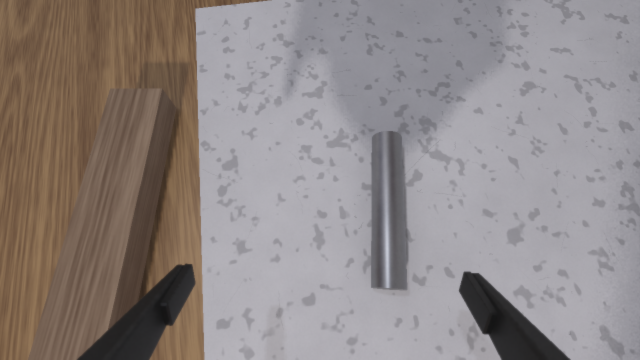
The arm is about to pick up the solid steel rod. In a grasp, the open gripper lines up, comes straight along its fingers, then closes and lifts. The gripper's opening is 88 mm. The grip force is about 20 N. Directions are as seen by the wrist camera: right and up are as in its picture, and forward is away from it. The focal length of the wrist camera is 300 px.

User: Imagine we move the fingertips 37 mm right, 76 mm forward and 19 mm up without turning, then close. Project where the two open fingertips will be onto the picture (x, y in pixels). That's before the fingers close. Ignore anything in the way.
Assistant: (312, 200) and (463, 205)

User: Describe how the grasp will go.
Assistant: It's held firmly, and lifts cleanly.
